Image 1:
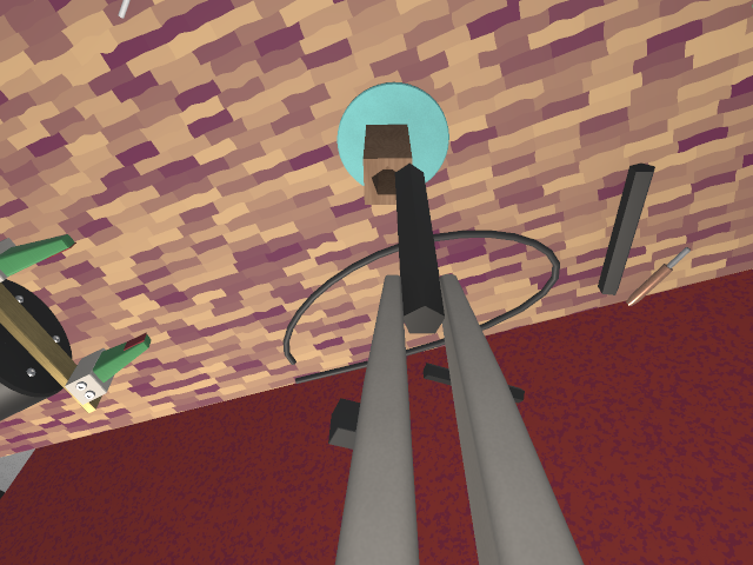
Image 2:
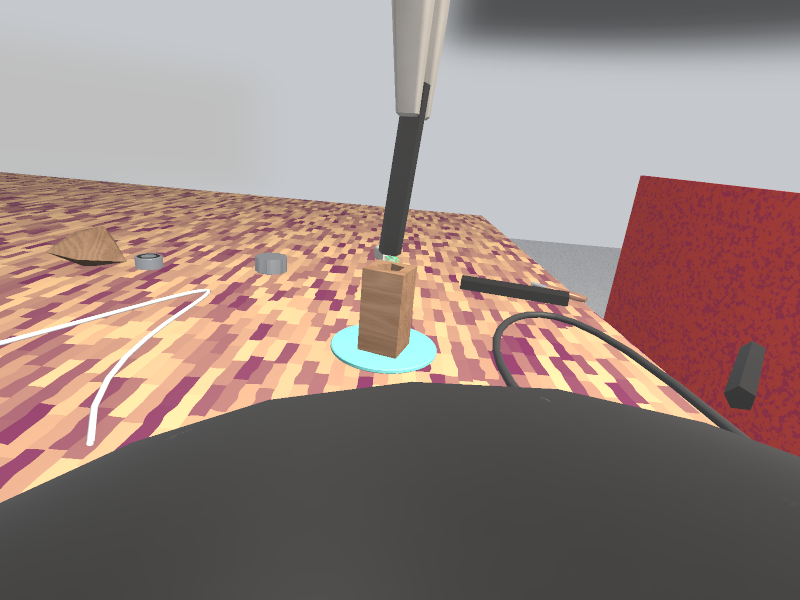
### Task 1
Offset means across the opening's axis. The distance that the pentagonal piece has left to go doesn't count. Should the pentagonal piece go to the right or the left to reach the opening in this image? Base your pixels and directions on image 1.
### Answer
The left

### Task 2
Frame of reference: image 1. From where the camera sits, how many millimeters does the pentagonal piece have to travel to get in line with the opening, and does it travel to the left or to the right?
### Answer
11.0 mm, to the left

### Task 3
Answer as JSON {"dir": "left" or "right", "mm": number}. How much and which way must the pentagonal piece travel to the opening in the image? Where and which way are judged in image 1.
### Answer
{"dir": "left", "mm": 11.0}

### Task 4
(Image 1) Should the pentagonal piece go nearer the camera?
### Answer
No

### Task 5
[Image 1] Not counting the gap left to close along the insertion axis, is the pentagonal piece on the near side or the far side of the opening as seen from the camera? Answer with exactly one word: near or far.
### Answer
near

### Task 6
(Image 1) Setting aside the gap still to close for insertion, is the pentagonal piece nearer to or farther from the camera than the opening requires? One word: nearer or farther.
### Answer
nearer

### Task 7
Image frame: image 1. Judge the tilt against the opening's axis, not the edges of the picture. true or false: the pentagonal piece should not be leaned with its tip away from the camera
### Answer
false
